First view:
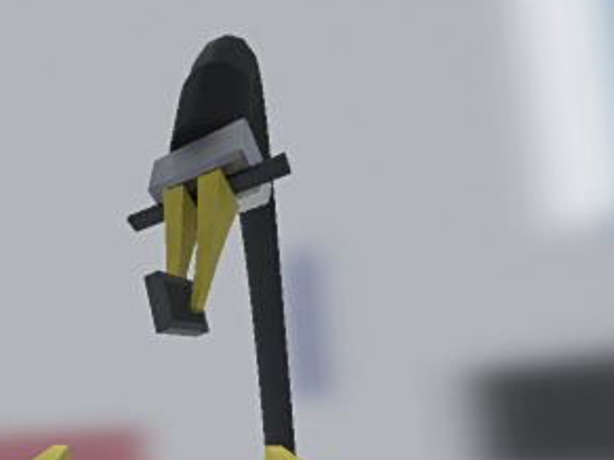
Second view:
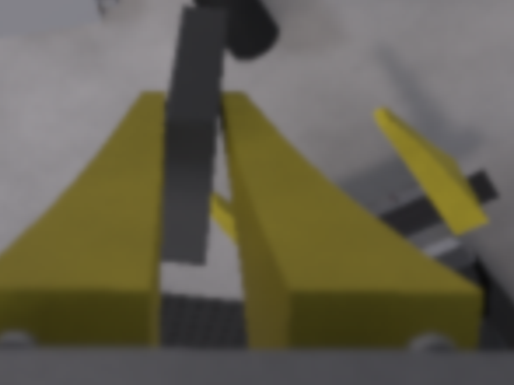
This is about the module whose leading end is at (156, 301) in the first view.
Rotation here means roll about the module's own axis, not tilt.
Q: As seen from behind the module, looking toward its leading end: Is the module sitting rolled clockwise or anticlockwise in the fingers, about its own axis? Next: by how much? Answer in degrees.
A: 6 degrees clockwise
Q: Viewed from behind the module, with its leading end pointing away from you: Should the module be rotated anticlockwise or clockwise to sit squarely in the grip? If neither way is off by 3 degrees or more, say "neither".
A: anticlockwise
